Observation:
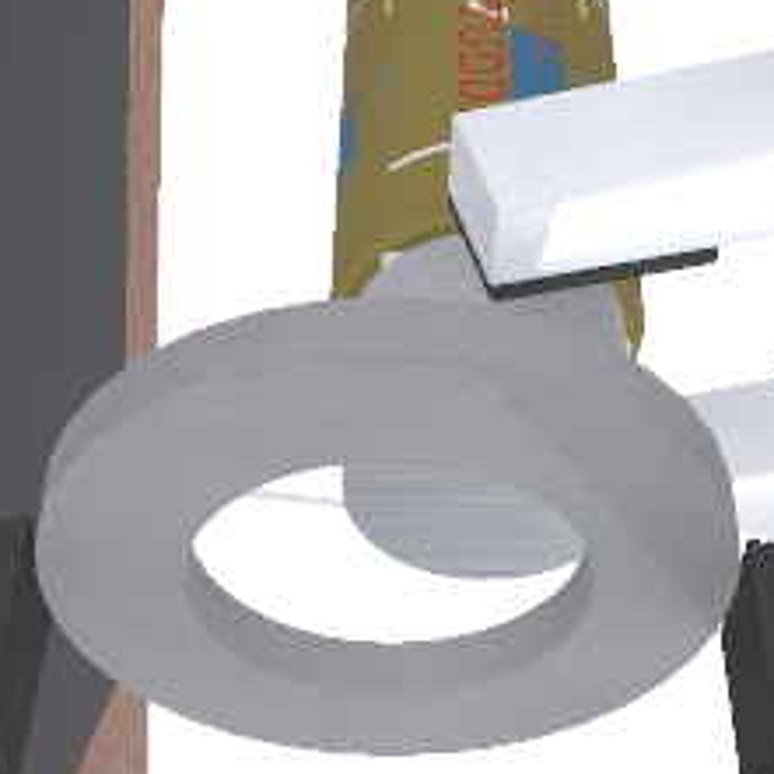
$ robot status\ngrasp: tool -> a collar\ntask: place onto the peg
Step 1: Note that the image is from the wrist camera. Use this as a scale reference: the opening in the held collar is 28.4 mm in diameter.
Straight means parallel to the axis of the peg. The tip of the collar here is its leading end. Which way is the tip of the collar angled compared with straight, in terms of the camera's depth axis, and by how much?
Toward the camera, 2.4°
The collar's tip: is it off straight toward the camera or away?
Toward, by 2.4°.
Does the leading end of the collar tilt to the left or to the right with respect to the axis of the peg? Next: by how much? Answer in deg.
left, 0.4 degrees
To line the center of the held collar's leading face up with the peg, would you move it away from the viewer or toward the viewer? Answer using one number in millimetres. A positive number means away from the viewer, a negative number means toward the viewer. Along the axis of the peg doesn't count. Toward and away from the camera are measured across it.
10.6
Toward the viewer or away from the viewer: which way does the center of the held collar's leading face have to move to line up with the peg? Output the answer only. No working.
away
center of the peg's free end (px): (490, 491)
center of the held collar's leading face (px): (390, 535)
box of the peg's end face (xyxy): [342, 387, 640, 580]
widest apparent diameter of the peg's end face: 298 px
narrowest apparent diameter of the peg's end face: 192 px
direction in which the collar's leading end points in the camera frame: [0.00, -0.82, 0.58]
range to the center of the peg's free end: 12.9 cm
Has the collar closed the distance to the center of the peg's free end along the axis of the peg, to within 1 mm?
no
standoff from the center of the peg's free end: 13.0 mm
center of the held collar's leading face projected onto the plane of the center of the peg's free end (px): (393, 401)
